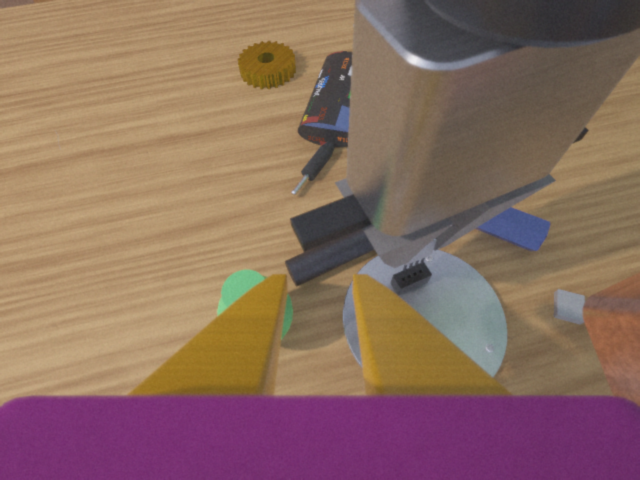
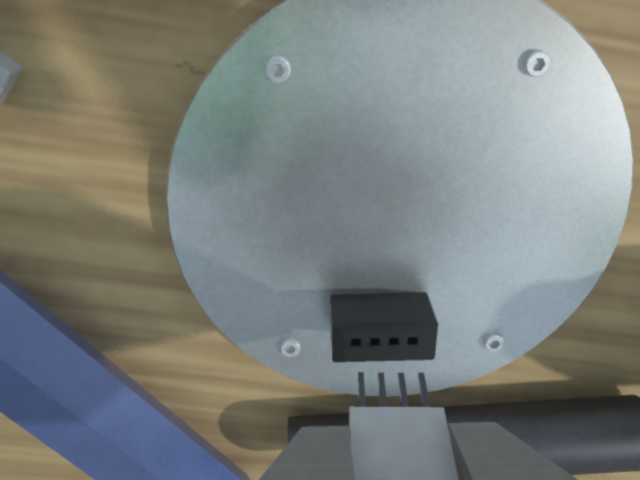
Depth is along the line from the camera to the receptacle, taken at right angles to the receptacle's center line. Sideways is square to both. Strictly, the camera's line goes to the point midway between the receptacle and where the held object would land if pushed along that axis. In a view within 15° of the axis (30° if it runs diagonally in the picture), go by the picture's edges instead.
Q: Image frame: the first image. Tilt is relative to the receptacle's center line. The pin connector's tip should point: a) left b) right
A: a
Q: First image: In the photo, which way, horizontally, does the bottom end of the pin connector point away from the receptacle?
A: Right
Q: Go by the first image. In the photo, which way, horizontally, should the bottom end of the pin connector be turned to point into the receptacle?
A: Left
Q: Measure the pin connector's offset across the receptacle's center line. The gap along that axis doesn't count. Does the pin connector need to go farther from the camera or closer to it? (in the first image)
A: Closer to the camera, by 0.7 mm.
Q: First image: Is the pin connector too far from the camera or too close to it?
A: Too far from the camera, by 0.7 mm.
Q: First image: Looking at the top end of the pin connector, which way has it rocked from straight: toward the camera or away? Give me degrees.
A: Away from the camera, 6°
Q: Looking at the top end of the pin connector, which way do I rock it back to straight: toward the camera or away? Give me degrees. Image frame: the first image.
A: Toward the camera, 6°
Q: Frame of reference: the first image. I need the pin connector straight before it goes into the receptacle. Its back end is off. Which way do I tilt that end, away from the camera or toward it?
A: Toward the camera.
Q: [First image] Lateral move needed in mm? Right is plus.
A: 1.3 mm
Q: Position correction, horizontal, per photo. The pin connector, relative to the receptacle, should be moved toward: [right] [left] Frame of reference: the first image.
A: Right
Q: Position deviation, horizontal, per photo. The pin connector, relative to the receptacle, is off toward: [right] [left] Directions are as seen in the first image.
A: Left
